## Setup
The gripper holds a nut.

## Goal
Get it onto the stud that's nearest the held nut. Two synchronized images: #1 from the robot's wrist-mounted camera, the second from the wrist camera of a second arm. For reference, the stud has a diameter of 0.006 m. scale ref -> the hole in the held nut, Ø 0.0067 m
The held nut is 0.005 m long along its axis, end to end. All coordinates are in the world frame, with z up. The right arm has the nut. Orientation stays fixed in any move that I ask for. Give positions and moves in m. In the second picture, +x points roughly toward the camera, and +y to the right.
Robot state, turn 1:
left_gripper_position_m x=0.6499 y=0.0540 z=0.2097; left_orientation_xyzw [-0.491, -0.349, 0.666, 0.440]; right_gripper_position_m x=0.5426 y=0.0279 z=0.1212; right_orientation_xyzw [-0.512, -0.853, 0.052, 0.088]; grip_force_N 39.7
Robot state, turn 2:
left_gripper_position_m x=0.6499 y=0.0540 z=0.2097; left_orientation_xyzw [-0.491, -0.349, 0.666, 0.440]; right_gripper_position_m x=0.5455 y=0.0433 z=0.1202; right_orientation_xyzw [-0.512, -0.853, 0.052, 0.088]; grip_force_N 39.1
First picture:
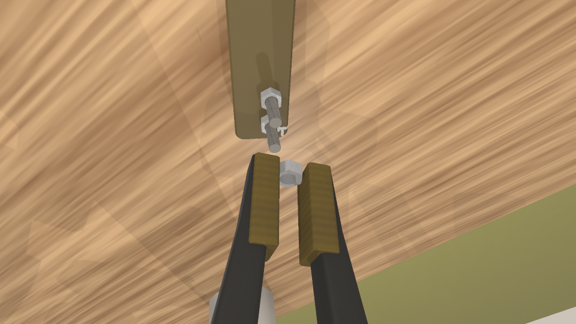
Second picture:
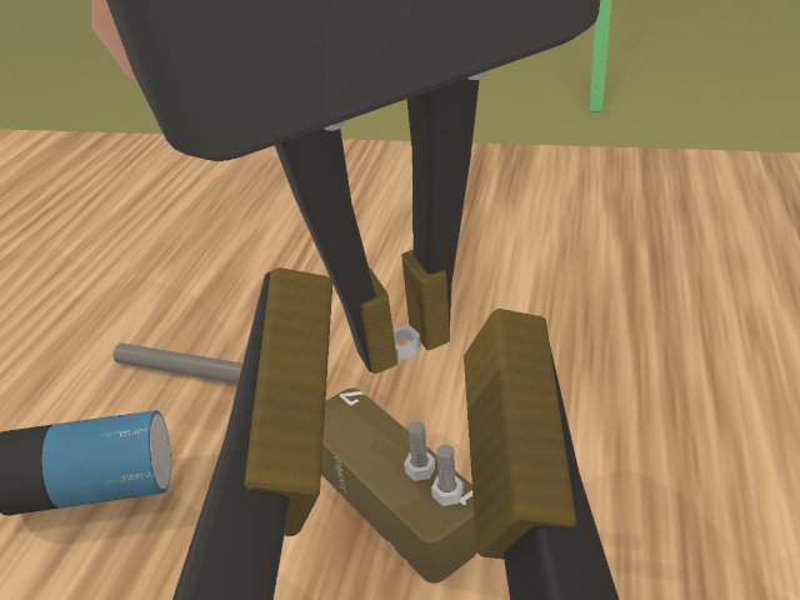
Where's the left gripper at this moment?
x=0.6499 y=0.0540 z=0.2097
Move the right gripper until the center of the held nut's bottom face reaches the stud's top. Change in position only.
x=0.0032 y=0.0020 z=-0.0329
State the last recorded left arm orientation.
[-0.491, -0.349, 0.666, 0.440]
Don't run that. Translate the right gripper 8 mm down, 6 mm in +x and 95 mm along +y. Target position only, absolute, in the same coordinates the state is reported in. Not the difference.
x=0.5515 y=0.1383 z=0.1122
